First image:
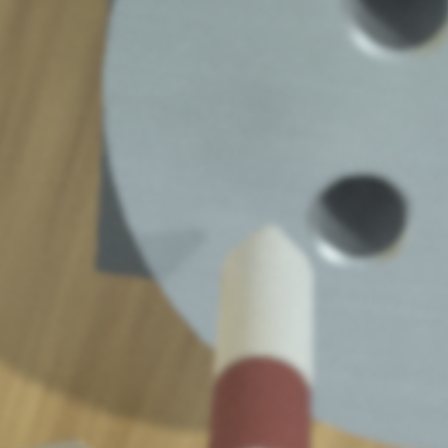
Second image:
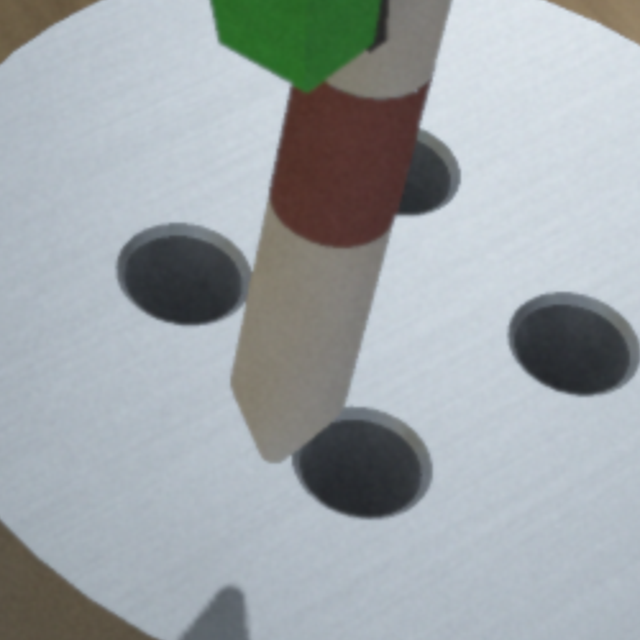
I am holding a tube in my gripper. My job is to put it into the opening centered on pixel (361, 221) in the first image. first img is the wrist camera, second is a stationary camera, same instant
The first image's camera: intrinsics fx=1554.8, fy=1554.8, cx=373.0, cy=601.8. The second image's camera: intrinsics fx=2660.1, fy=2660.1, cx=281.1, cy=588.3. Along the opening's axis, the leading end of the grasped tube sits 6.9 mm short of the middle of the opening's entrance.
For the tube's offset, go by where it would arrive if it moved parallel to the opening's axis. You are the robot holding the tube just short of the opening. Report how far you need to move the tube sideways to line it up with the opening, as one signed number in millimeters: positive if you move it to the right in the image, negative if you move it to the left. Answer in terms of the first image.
+9.5 mm
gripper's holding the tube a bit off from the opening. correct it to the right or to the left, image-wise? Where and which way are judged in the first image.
to the right
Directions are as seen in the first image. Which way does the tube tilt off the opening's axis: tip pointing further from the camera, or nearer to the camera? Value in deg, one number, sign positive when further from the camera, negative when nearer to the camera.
0.1
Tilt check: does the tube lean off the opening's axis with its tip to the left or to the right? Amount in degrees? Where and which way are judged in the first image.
left, 0.8°
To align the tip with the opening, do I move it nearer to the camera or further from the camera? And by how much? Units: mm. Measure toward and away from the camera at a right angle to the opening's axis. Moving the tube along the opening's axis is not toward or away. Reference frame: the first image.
further, 2.1 mm
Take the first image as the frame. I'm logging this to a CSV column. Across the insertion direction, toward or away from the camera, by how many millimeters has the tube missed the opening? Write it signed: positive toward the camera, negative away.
2.1
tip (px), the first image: (268, 234)
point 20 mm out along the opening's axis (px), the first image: (362, 328)
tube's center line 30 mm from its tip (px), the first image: (261, 414)
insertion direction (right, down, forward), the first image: [-0.01, -0.69, 0.72]
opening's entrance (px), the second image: (362, 462)
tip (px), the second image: (273, 452)
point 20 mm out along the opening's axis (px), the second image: (407, 295)
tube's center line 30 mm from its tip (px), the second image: (339, 172)
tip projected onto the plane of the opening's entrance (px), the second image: (261, 506)
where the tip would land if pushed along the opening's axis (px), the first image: (271, 199)
